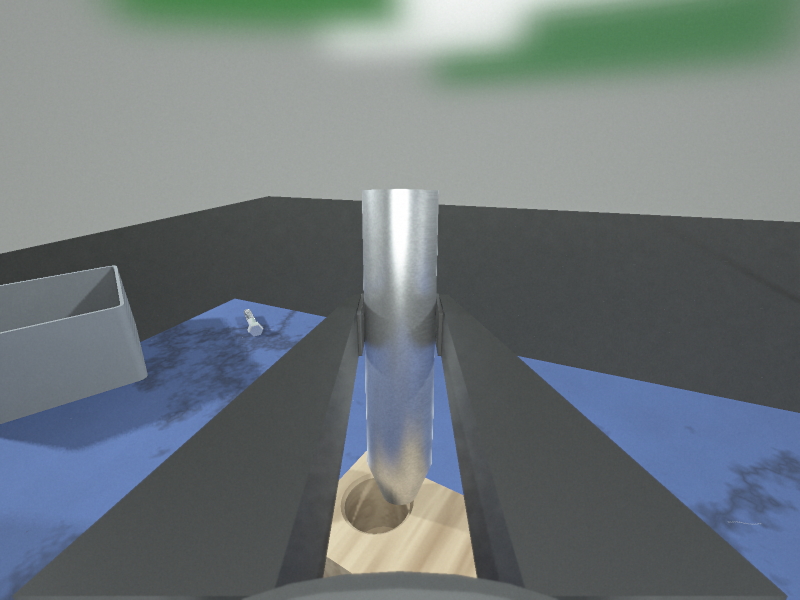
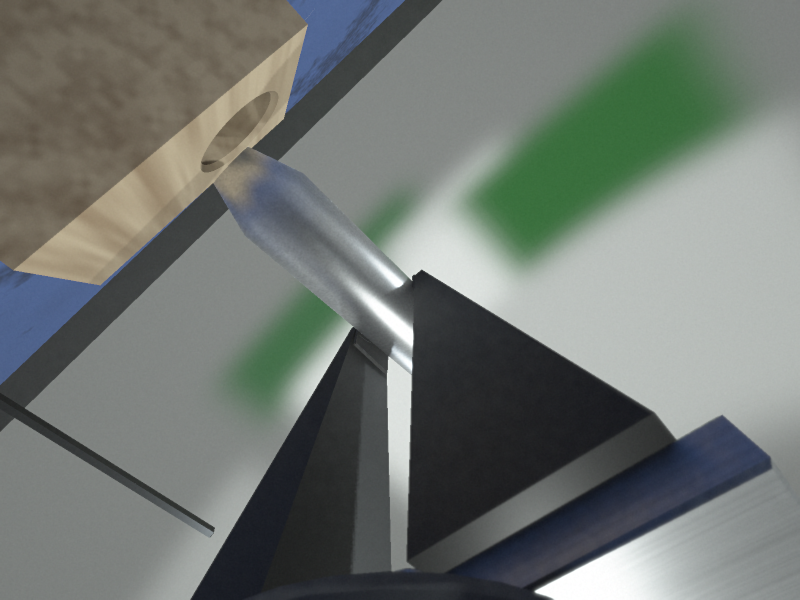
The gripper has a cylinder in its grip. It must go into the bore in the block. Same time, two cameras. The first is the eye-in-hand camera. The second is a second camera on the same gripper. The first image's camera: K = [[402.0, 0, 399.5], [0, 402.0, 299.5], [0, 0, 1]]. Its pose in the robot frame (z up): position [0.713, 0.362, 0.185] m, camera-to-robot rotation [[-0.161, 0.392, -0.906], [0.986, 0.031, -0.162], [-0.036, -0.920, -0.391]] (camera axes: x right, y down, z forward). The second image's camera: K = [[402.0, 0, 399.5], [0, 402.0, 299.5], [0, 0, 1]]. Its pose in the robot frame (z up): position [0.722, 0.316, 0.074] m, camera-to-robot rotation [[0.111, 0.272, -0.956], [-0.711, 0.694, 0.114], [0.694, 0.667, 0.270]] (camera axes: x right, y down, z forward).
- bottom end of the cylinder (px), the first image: (399, 492)
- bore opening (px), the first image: (377, 500)
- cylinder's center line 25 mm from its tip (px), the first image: (399, 438)
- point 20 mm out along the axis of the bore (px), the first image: (374, 464)
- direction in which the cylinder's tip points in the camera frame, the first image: [0.00, 0.97, 0.24]
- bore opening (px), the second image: (240, 133)
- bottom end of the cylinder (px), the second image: (231, 165)
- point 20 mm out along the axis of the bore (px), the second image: (295, 186)
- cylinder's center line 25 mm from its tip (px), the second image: (296, 224)
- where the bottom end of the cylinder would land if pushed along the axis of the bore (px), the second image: (222, 157)
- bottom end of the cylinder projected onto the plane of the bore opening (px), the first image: (399, 497)

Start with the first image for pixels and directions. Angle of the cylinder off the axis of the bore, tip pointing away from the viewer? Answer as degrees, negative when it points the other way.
-9.1

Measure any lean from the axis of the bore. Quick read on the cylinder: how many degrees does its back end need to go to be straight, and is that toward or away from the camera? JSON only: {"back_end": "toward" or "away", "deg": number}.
{"back_end": "toward", "deg": 9.1}

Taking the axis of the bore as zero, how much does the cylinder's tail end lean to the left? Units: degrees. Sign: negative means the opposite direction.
-2.9

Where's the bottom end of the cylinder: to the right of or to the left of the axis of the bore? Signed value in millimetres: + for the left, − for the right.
-9.5

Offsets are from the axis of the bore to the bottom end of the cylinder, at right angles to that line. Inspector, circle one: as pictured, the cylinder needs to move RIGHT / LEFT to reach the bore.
Left
